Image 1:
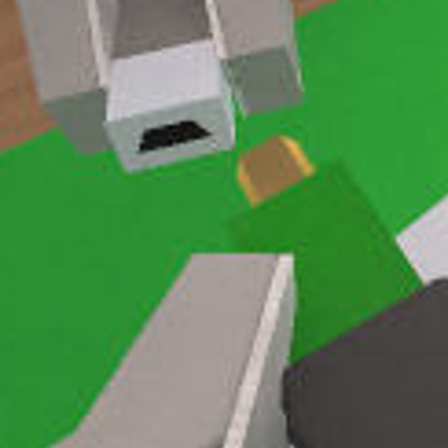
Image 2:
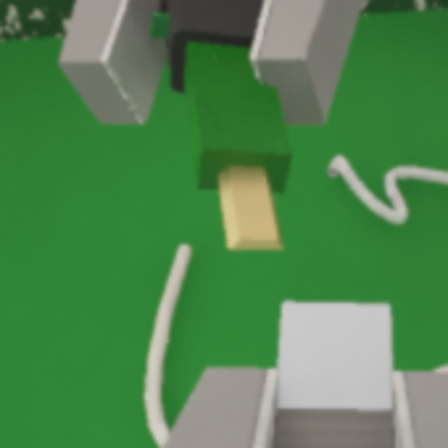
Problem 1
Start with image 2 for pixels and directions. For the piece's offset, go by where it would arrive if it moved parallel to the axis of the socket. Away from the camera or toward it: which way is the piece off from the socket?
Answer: toward

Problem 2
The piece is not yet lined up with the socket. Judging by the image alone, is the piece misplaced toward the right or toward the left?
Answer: Toward the left

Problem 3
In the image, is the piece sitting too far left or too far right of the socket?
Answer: Left

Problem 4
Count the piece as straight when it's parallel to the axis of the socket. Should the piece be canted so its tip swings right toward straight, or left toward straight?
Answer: Left
